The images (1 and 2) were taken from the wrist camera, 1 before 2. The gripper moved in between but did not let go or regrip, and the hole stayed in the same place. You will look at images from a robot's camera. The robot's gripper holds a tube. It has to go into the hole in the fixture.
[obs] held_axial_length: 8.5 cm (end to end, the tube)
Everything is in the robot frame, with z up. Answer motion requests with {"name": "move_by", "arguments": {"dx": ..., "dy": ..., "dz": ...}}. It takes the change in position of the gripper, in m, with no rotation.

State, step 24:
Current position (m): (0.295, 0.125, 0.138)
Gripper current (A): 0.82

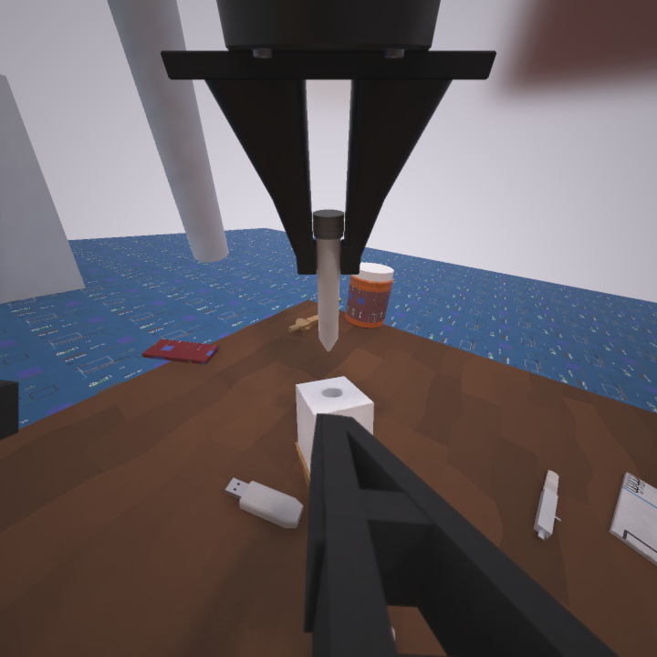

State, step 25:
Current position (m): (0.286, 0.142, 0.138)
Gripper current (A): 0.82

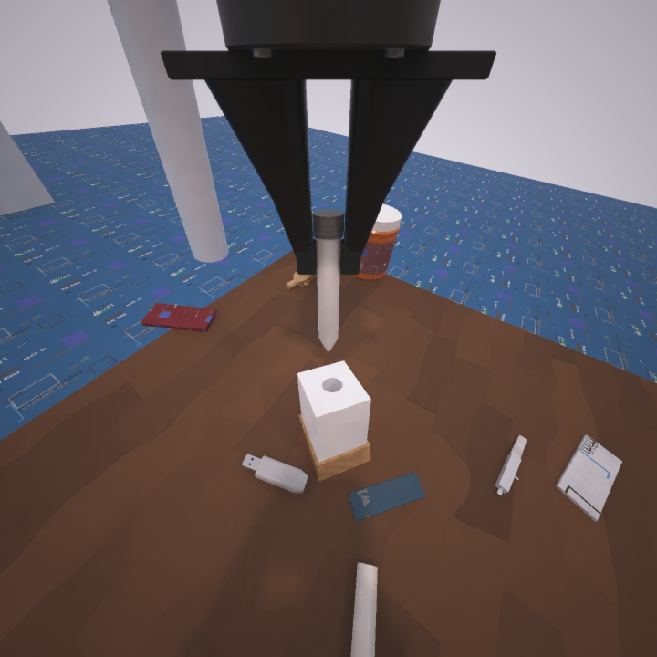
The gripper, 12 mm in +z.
{"name": "move_by", "arguments": {"dx": 0.000, "dy": 0.000, "dz": 0.012}}
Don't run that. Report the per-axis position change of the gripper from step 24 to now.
(-0.009, 0.017, 0.000)
